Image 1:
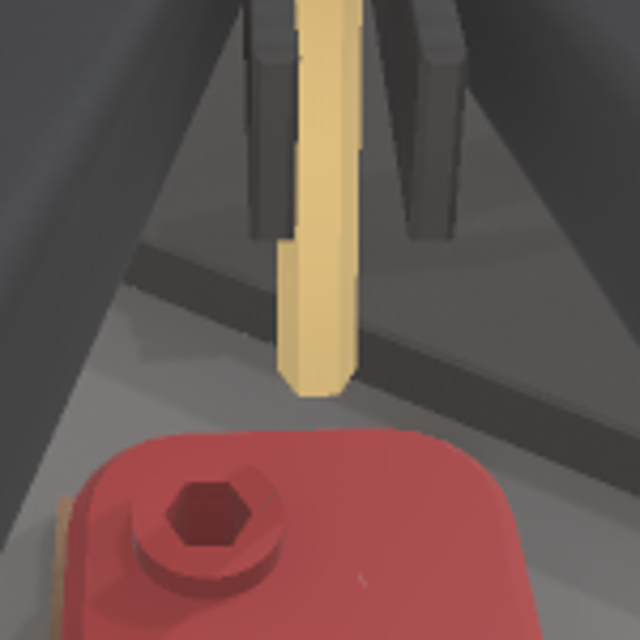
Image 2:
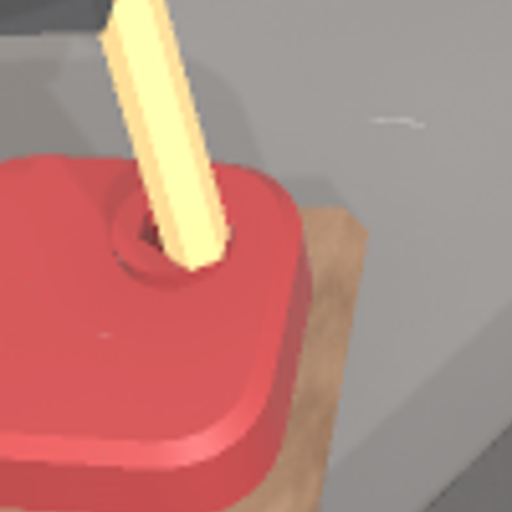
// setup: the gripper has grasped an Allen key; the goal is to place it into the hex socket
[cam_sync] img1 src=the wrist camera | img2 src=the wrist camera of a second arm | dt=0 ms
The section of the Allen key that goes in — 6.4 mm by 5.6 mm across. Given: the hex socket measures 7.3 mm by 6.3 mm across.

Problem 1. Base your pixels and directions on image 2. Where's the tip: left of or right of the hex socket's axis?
right
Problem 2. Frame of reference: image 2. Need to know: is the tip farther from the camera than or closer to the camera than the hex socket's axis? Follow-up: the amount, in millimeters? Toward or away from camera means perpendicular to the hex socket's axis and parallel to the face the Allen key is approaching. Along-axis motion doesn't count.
10.8 mm closer
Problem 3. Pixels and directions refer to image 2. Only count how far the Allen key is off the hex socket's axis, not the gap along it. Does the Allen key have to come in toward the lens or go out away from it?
out
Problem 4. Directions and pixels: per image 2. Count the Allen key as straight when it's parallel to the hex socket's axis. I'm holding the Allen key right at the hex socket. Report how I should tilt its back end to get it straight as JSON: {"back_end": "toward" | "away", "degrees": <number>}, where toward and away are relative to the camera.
{"back_end": "toward", "degrees": 2}
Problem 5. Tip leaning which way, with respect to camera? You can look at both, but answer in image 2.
Toward the camera.
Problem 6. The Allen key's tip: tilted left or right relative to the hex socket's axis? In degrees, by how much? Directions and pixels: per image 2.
1° right
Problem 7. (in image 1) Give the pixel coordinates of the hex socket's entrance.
(208, 513)
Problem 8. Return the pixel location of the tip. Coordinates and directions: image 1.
(316, 373)
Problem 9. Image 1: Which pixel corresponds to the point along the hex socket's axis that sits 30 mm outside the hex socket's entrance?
(207, 220)
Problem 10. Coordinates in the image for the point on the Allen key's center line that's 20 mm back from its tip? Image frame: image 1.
(317, 184)
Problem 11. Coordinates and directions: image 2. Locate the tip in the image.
(198, 246)
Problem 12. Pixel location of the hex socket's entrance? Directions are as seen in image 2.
(171, 224)
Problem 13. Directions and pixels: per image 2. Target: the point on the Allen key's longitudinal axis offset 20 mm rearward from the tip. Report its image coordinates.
(158, 108)
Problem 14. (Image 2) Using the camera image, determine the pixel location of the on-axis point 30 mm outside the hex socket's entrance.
(121, 28)
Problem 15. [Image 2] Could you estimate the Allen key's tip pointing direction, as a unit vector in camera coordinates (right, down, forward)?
[0.15, 0.75, 0.65]
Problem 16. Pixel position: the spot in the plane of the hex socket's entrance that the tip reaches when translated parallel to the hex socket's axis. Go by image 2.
(212, 301)
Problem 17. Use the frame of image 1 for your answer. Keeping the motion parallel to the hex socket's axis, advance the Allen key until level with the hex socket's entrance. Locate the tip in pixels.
(314, 453)
